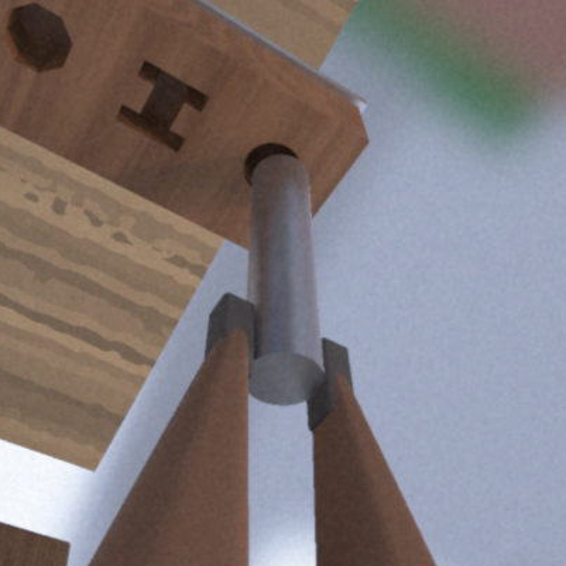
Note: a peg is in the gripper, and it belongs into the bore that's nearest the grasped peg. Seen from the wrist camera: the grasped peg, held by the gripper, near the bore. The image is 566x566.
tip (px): (280, 179)
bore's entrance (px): (272, 169)
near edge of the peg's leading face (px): (280, 154)
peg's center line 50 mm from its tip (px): (282, 285)
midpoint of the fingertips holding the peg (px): (280, 332)
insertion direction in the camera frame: [-0.03, -0.57, 0.82]
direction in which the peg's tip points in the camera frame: [-0.02, -0.64, 0.77]
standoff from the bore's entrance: 2 mm
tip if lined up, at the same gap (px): (272, 172)
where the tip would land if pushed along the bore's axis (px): (280, 176)
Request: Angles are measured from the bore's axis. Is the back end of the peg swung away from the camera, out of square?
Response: Yes
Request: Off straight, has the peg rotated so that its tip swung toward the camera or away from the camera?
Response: Toward the camera
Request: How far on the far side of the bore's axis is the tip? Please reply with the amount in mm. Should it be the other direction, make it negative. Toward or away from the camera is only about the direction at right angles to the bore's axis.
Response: 3
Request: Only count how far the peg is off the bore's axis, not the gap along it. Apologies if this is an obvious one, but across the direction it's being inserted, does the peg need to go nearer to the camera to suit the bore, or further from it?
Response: nearer
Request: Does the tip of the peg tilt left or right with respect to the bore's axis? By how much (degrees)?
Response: 0°
